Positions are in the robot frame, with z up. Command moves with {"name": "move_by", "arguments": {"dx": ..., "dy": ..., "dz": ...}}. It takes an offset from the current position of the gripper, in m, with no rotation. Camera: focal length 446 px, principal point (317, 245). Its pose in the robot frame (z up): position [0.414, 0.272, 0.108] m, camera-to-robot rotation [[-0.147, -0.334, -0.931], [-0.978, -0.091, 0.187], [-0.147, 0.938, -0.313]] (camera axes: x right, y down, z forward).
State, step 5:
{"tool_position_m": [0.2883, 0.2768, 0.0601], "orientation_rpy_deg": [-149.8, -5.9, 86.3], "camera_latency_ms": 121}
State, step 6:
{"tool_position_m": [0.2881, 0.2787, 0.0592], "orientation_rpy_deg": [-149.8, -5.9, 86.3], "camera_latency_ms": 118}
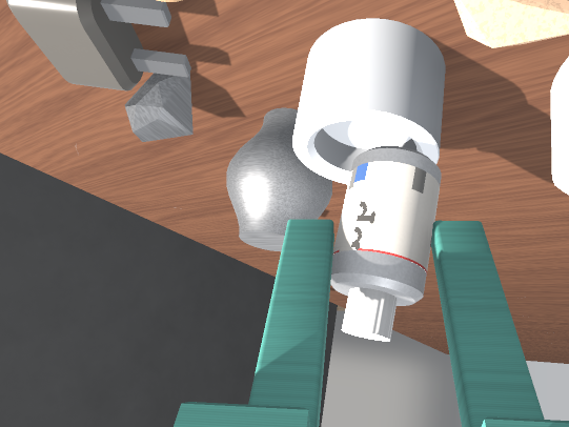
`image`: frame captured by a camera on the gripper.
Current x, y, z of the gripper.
[0.2881, 0.2787, 0.0592]
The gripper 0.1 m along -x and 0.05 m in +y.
{"name": "move_by", "arguments": {"dx": -0.1000, "dy": 0.0500, "dz": 0.0000}}
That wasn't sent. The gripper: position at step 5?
[0.2883, 0.2768, 0.0601]
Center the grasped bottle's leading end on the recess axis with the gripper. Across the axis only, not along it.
{"name": "move_by", "arguments": {"dx": 0.0010, "dy": 0.0109, "dz": 0.0000}}
